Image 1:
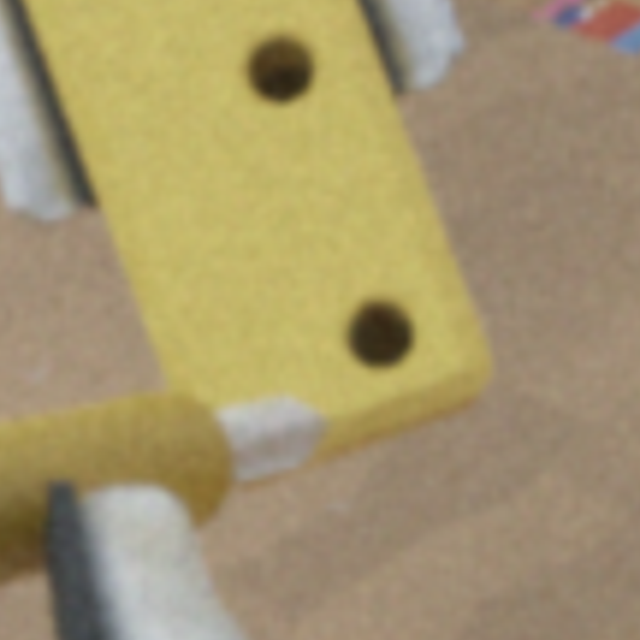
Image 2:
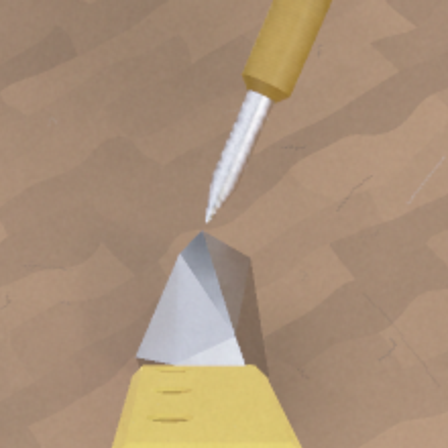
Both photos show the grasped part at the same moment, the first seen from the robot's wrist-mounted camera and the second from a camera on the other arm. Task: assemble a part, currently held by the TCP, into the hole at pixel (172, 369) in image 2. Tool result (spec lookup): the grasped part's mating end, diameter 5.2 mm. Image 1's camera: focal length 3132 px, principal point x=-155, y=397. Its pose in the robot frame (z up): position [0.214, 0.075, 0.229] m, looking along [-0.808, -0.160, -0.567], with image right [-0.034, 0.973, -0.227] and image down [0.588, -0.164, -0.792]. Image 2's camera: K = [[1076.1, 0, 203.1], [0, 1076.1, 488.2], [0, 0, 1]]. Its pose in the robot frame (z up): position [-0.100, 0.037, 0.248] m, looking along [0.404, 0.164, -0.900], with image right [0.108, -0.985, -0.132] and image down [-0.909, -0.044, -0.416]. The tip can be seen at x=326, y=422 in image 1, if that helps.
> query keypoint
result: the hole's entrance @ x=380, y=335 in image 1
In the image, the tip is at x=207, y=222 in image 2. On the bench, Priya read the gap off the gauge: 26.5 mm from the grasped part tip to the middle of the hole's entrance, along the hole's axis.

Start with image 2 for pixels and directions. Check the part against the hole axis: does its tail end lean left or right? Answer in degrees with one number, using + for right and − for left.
24
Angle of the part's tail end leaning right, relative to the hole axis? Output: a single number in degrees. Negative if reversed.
24
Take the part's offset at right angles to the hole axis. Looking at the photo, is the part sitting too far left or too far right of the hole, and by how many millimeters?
Too far right, 6.4 mm
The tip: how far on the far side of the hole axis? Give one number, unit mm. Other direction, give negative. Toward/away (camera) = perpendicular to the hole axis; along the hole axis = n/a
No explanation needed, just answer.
6.3
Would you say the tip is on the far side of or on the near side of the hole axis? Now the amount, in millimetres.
6.3 mm to the far side
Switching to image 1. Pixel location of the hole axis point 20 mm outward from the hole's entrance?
x=380, y=318
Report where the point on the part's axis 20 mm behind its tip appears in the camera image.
x=209, y=451
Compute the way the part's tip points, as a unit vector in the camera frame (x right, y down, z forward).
[0.53, -0.09, 0.84]
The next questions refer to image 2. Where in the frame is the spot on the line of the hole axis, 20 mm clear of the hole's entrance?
x=172, y=259
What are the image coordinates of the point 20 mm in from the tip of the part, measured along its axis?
x=251, y=119
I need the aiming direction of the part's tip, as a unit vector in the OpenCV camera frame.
[-0.40, 0.88, 0.23]
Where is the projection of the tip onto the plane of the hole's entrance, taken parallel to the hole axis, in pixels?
x=206, y=364
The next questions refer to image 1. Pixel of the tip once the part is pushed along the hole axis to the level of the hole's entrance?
x=332, y=433
